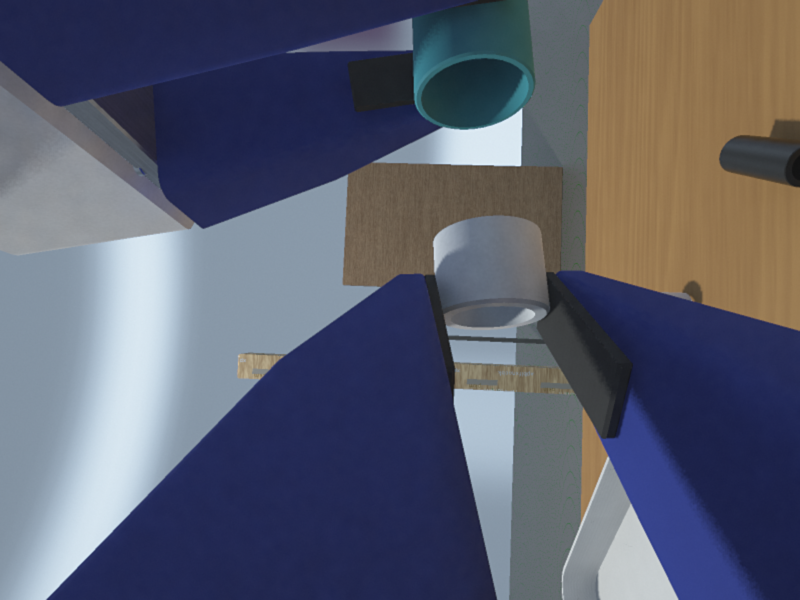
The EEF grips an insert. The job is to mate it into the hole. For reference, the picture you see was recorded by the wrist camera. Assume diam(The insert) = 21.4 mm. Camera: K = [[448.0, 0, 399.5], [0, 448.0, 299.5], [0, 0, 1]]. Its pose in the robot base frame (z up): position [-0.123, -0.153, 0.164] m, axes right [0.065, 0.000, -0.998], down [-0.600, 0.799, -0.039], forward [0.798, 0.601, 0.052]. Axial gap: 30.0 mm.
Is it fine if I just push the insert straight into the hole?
Not yet. Tilt the insert's rear end 5.4° away from the viewer, pivoting on its leading end. Shift the insert 0.7 mm to the left and 4.3 mm toward the viewer. Then guide it straight in.
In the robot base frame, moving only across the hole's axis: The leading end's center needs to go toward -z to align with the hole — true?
no
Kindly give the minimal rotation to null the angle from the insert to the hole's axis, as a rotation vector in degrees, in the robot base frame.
[0, 0, -5]
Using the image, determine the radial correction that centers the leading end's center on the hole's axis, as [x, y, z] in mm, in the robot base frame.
[-2.8, -3.1, 1.4]
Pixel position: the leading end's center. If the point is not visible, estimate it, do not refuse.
(486,240)
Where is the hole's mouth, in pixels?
(473,96)
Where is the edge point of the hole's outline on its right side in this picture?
(528,88)
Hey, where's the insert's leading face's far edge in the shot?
(487,260)
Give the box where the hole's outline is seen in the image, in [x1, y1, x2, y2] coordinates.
[421, 58, 528, 127]
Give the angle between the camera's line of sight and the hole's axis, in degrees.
54.5
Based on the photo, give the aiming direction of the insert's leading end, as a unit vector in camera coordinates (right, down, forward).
[-0.01, -0.96, 0.30]
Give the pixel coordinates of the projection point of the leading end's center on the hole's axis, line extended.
(482,233)
